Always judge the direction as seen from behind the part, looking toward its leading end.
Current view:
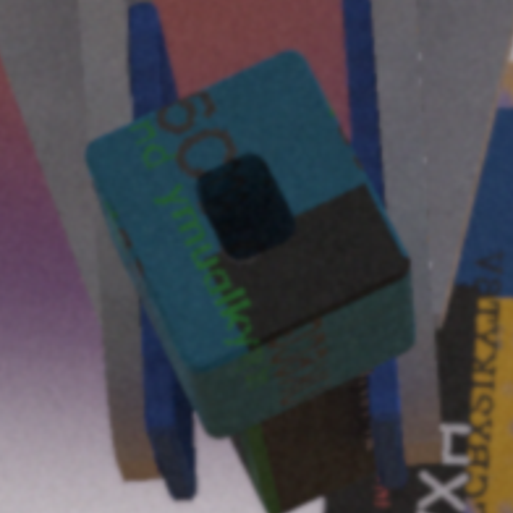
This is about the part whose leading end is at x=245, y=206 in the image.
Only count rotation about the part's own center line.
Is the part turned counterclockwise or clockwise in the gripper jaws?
clockwise

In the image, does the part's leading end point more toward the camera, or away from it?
toward

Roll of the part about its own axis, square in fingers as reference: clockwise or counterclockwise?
clockwise
